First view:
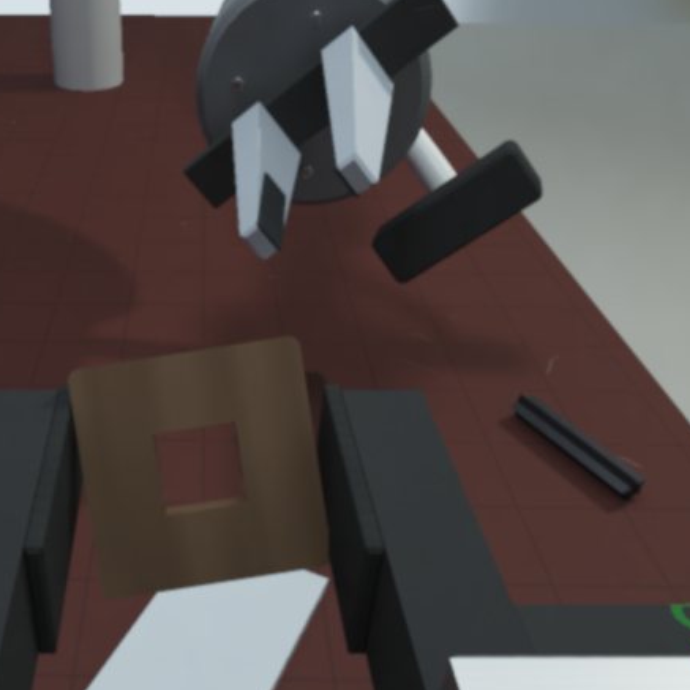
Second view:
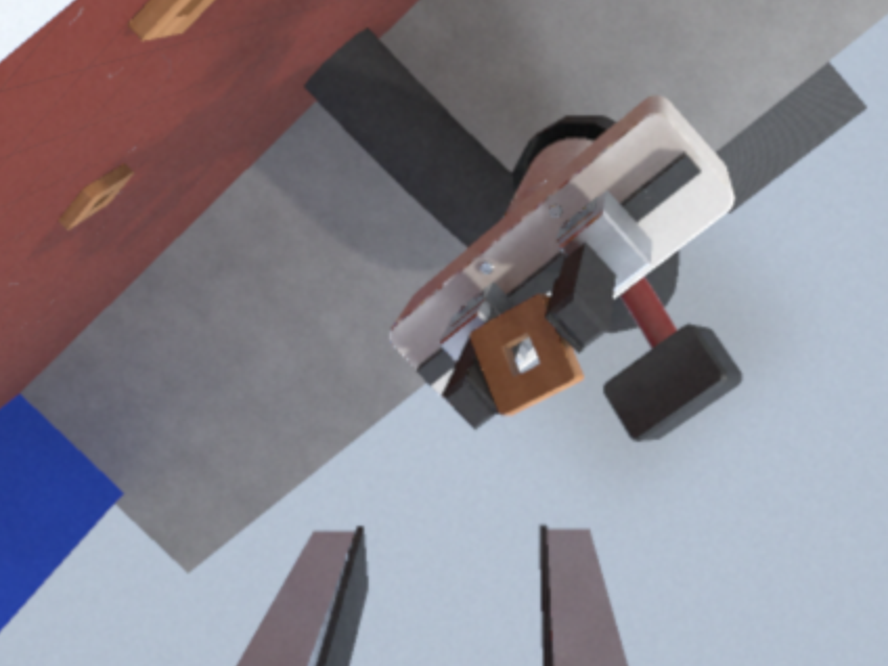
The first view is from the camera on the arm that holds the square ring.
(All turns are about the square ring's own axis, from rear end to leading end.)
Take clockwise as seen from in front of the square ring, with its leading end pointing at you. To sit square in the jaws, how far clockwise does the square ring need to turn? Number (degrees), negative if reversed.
-9
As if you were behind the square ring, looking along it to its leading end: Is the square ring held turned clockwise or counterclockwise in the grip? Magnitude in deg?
counterclockwise, 9 deg
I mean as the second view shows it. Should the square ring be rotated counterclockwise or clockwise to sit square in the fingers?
counterclockwise
